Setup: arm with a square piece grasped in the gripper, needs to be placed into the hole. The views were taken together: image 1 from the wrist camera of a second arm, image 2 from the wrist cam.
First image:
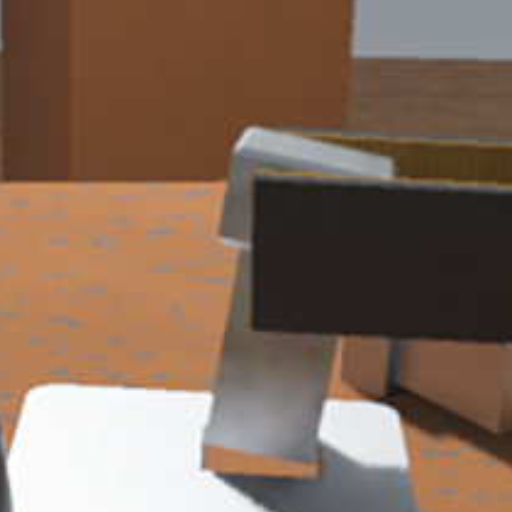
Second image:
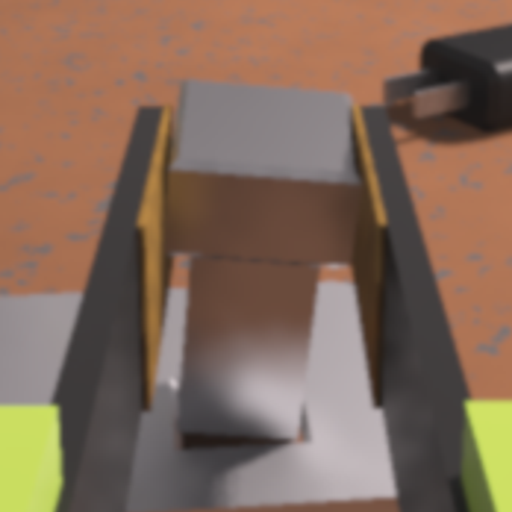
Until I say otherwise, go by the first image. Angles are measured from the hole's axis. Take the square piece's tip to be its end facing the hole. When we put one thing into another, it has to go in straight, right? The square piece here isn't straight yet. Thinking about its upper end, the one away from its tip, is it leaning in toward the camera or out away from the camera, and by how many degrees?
Out away from the camera, 5 degrees.

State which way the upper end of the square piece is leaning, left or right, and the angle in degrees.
Right, 8 degrees

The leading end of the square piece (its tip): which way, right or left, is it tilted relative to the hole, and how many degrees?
Left, 8°

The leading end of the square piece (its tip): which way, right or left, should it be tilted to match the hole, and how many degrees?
Right, 8°
